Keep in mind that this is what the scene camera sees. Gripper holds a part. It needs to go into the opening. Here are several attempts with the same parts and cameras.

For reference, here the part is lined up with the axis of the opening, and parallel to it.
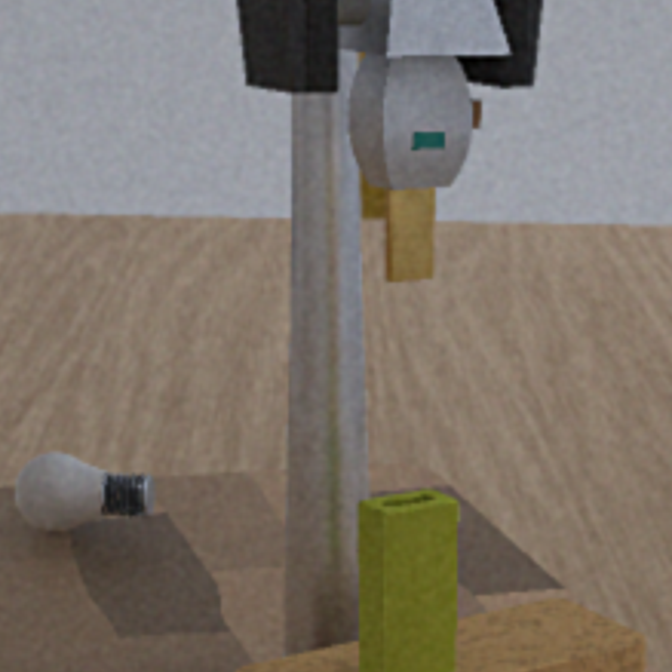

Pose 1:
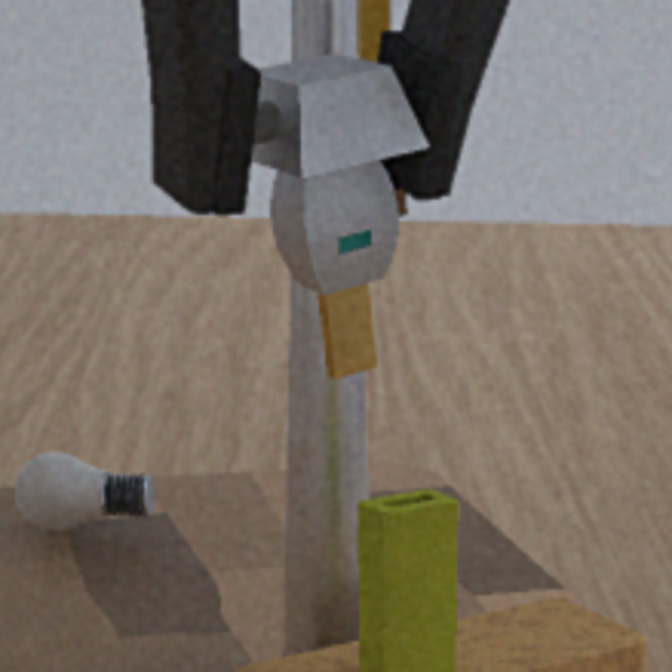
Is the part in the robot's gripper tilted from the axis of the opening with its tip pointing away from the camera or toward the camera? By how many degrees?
Away, 7 degrees

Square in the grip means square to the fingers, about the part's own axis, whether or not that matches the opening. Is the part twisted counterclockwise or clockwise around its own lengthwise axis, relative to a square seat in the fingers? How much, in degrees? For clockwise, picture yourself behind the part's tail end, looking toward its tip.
0 degrees

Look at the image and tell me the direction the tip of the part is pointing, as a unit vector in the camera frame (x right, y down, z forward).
[0.05, 0.89, 0.46]

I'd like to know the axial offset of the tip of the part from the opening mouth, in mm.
26.2 mm

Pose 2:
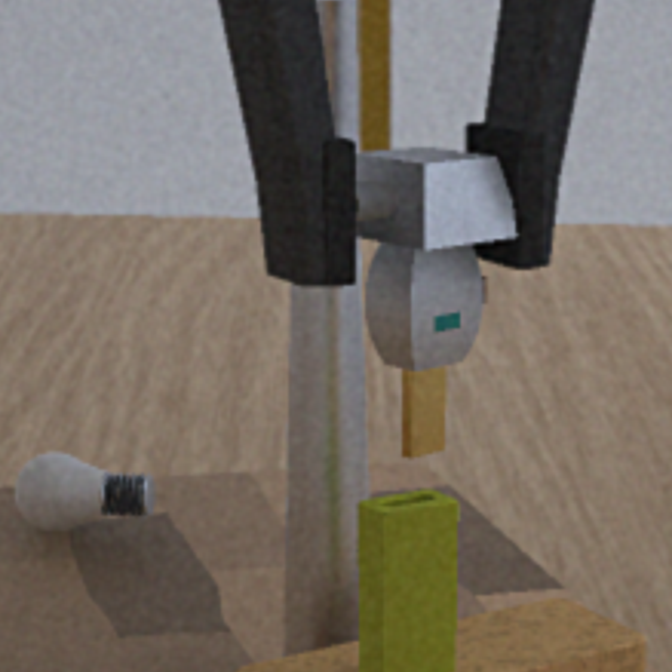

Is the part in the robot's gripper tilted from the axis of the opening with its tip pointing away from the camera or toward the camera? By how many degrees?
0 degrees

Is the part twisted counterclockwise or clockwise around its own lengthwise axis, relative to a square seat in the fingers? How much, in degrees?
Counterclockwise, 13 degrees

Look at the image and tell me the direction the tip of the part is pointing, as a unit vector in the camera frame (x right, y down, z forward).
[-0.04, 0.94, 0.33]

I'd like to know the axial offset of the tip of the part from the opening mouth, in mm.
10.6 mm

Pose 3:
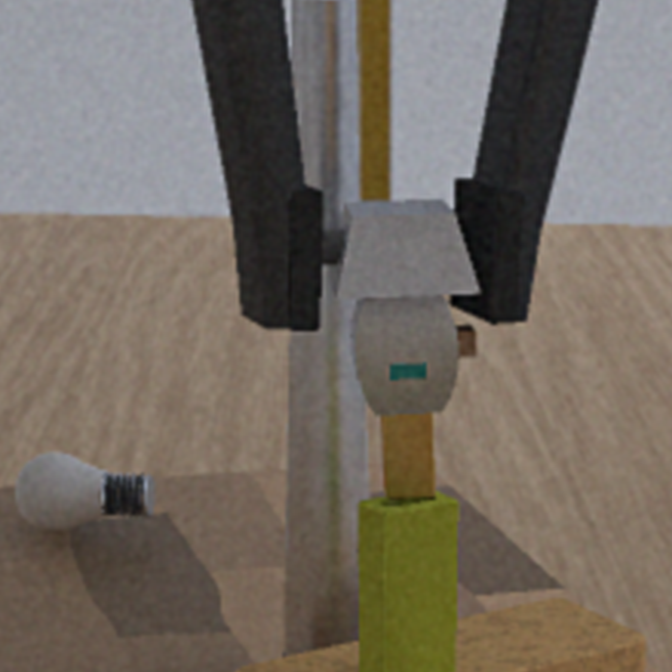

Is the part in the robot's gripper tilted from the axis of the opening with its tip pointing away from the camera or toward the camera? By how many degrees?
0 degrees

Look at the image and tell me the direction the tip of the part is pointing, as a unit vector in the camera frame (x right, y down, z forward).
[0.00, 0.94, 0.34]

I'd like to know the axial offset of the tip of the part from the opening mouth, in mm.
0.4 mm

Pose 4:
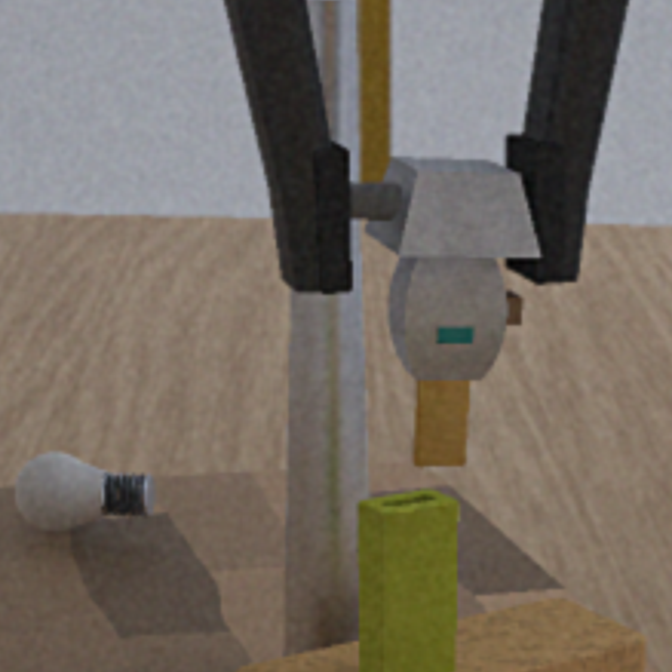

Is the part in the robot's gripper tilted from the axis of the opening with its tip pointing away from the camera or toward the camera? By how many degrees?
0 degrees

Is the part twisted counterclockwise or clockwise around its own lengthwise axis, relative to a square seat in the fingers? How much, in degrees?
0 degrees

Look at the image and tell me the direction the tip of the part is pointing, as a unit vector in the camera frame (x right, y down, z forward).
[-0.08, 0.94, 0.33]

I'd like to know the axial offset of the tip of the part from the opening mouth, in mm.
9.5 mm
